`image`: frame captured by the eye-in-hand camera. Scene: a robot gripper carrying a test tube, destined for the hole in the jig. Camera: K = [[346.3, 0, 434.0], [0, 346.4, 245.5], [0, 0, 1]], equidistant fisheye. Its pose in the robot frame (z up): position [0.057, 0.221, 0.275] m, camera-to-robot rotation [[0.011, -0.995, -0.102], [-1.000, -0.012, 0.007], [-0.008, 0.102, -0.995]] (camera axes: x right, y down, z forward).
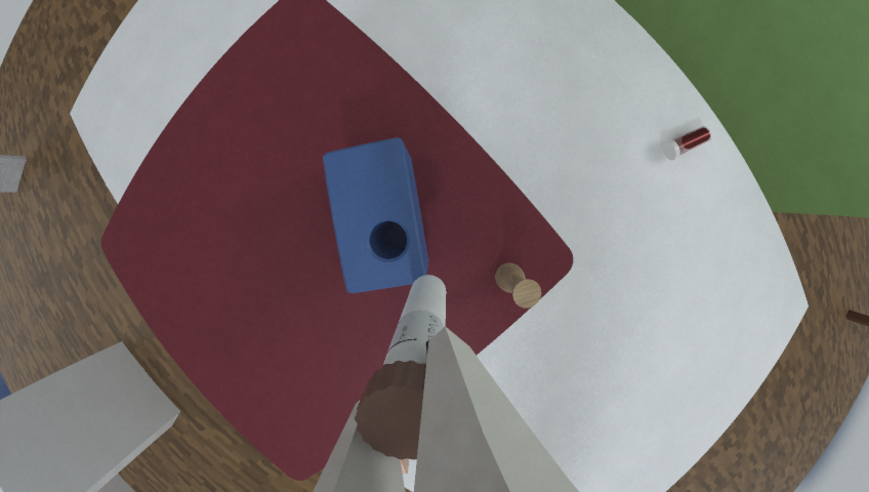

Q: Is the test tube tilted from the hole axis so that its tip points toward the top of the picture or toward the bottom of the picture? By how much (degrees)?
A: 3.5 degrees up
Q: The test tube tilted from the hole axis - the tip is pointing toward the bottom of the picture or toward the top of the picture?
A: up
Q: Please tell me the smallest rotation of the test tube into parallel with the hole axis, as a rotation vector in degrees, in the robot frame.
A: [2, 3, 0]
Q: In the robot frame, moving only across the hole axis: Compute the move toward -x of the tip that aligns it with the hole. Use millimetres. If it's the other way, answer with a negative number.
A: -27.9
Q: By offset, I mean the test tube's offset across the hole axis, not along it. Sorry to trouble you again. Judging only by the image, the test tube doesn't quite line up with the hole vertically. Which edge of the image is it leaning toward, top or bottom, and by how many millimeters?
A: Bottom, 28.2 mm
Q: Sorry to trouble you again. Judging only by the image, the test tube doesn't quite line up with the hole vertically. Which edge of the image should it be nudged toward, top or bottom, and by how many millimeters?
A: Top, 28.2 mm
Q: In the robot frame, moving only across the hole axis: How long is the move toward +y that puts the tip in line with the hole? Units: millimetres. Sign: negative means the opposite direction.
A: 25.0
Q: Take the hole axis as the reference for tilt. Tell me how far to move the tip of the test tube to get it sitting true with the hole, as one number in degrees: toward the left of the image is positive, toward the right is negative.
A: 1.7°
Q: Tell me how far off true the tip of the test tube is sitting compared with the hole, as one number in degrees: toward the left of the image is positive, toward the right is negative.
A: -1.7°
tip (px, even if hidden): [428, 291]
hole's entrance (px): [387, 240]
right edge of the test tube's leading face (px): [444, 291]
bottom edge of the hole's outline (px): [387, 259]
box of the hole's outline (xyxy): [368, 221, 406, 259]
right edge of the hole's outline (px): [406, 240]
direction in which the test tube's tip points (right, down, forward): [0.04, -0.16, 0.99]
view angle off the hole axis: 9.6 degrees
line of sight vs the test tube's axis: 17.1 degrees
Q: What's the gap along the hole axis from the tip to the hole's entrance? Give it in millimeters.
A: Can't tell exactly when looking along the axis: roughly 7 to 28 mm. A look from the side would settle it.
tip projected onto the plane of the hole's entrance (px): [429, 287]
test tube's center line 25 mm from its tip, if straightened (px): [427, 302]
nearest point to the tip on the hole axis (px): [384, 242]
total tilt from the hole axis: 3.9 degrees
